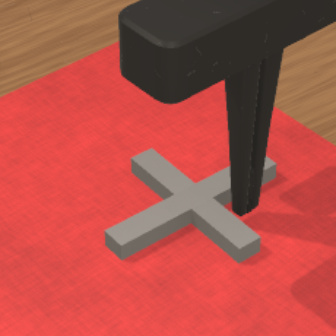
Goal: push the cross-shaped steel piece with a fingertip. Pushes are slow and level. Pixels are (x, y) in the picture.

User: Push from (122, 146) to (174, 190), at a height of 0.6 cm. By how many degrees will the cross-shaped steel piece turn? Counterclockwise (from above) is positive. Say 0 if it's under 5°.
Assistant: 0
